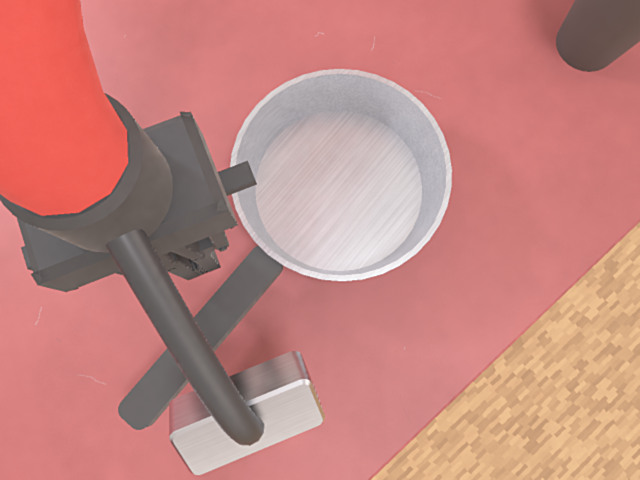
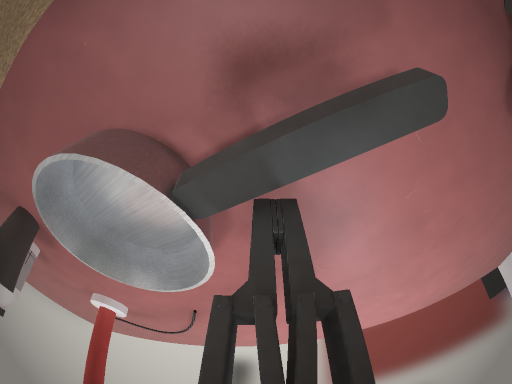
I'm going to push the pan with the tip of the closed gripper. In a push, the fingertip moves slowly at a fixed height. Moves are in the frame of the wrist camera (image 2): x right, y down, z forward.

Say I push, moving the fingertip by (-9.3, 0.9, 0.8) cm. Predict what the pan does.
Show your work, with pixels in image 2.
The push goes from (274, 211) to (134, 222).
In image 2, it goes mostly left.
The center of mass is at (134, 211). Projected to the push's height, it's at (128, 222).
The push's line passes through the center of mass.
Pushing left, through the center of mass, slides it with almost no turn.
Answer: It slides along with almost no turn.
